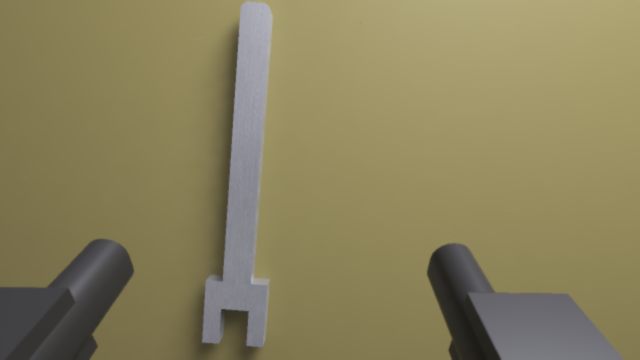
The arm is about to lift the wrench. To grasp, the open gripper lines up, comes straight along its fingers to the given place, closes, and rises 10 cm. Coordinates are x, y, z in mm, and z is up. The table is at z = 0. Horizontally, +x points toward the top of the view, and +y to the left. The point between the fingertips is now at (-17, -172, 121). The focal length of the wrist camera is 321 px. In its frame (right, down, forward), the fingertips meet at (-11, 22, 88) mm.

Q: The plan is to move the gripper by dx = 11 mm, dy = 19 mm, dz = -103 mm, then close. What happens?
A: The fingers miss it, and close on air.

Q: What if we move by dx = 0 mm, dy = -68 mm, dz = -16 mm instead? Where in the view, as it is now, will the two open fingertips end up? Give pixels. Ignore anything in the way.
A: (371, 243) and (620, 246)

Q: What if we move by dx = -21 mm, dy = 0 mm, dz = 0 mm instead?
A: (135, 331) and (426, 335)
